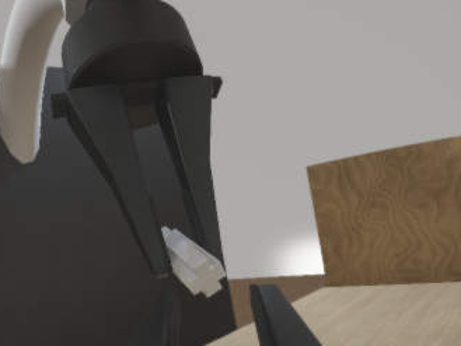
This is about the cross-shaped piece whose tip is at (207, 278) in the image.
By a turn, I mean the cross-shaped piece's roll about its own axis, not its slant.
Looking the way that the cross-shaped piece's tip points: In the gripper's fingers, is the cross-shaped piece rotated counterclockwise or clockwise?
clockwise

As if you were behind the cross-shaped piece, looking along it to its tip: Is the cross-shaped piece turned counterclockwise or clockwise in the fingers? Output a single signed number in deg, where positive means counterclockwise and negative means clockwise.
-19.6

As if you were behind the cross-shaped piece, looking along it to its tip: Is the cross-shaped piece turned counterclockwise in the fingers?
no

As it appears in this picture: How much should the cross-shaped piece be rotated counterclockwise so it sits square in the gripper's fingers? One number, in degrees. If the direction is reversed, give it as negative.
-19.6
